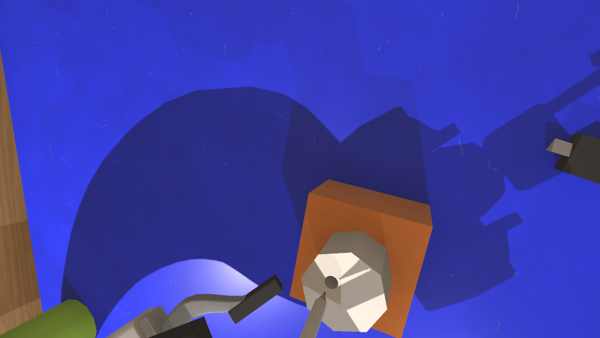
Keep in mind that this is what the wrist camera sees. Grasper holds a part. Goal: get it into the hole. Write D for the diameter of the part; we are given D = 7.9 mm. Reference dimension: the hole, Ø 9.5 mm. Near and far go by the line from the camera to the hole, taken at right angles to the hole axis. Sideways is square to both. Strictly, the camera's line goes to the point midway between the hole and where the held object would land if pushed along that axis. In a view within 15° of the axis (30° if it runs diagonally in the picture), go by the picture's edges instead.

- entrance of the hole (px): x=331, y=282
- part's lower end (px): x=324, y=292
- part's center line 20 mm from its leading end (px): x=319, y=306
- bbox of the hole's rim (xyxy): [324, 275, 338, 289]
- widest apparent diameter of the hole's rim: 15 px
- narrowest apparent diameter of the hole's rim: 12 px
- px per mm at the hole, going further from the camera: 1.3
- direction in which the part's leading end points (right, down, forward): [0.24, -0.03, 0.97]
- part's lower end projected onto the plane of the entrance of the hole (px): x=328, y=285
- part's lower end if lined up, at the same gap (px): x=327, y=289
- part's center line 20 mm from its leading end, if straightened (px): x=315, y=309

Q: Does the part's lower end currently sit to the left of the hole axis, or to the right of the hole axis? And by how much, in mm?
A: 0.6 mm left

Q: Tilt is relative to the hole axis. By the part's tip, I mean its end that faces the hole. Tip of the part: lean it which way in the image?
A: Right

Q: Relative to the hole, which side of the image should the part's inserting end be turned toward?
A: Right

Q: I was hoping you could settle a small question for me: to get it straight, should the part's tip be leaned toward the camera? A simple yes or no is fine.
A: Yes

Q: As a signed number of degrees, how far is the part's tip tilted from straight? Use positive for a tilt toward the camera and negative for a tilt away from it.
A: -9°

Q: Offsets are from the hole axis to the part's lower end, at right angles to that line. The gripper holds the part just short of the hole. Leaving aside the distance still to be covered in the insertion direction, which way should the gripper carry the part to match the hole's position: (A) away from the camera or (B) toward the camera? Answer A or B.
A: B
